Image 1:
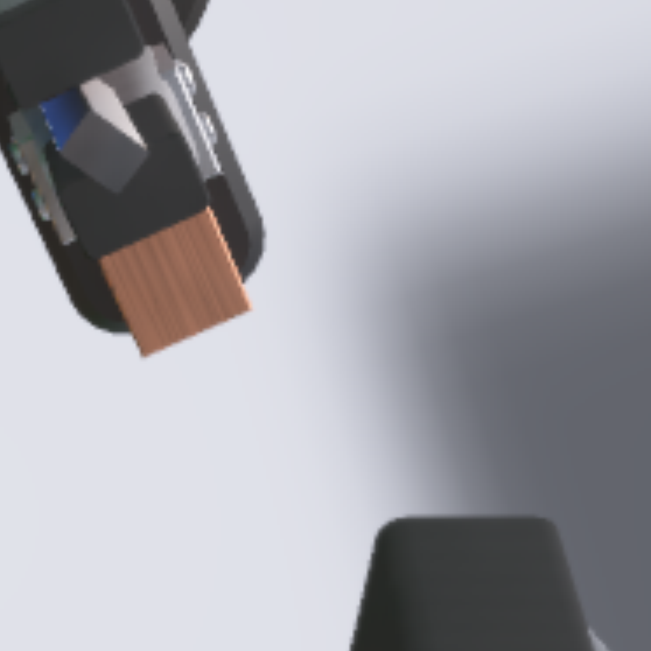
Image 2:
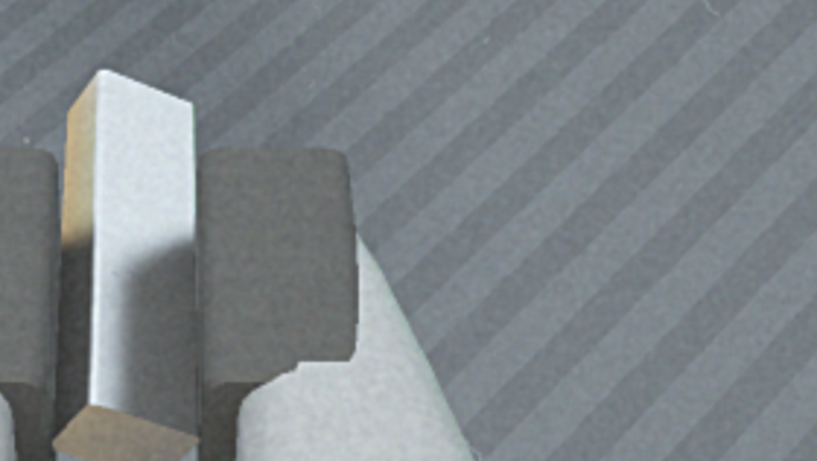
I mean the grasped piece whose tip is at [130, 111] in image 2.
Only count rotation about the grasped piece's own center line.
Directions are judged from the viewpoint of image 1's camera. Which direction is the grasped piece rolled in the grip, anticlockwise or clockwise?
Anticlockwise

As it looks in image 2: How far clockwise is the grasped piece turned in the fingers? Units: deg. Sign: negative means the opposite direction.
29

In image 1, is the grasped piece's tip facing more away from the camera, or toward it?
Toward

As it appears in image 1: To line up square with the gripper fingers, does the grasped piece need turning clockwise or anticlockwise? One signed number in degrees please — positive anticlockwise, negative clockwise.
-29
